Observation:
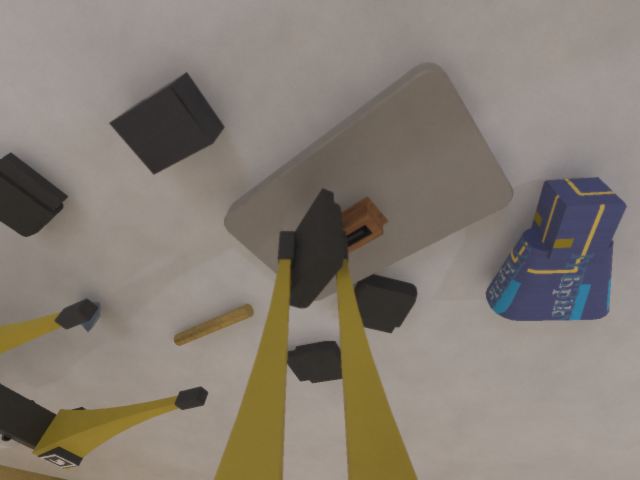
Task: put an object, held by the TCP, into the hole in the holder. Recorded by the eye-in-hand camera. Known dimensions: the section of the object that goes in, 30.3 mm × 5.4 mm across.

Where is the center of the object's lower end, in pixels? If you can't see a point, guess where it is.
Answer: (311, 214)

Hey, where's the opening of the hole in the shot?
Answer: (341, 244)

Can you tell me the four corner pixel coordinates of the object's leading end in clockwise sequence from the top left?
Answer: (322, 187), (334, 192), (302, 239), (292, 235)

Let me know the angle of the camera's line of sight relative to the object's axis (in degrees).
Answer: 41°

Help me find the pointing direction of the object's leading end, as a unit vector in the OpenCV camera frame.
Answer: [-0.02, -0.71, 0.70]

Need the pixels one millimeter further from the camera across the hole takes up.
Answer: 1.7

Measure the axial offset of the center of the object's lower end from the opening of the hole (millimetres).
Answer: 1.9 mm

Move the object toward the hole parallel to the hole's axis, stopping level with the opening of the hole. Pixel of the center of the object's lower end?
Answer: (312, 212)

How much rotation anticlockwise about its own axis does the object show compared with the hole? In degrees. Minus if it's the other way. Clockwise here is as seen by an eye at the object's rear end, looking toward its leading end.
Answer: 24

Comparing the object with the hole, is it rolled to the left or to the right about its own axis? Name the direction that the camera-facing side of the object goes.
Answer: left

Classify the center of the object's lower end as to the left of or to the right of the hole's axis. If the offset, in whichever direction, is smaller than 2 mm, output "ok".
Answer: left

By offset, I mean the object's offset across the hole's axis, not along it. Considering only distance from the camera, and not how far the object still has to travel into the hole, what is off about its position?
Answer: It is too close to the camera

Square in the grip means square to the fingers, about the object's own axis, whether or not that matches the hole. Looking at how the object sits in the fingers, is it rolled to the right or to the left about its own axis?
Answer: right

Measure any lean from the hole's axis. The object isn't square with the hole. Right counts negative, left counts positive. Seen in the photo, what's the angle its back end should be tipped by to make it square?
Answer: 6°

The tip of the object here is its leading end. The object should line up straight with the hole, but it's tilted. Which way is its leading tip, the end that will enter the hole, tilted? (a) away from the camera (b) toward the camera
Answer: b

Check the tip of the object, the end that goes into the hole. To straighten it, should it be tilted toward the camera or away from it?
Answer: Away from it

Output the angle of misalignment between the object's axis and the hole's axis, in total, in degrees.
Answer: 9°
